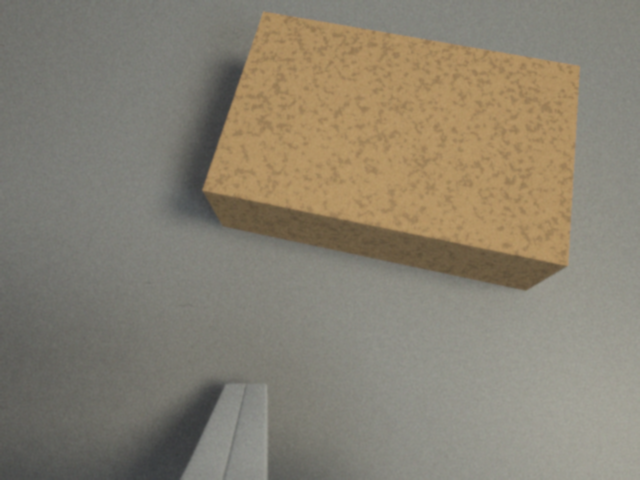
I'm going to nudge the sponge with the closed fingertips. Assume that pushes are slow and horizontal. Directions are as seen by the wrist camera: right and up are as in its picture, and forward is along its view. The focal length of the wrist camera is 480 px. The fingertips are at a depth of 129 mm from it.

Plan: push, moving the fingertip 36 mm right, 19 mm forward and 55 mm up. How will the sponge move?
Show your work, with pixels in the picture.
The push goes from (246, 388) to (372, 191).
In the picture, it goes mostly up.
The center of mass is at (393, 149). Projected to the push's height, it's at (391, 157).
The push's line passes through the center of mass.
Pushing up, through the center of mass, slides it with almost no turn.
Answer: It slides along with almost no turn.

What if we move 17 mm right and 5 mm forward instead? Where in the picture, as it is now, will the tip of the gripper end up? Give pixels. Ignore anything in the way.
(310, 382)
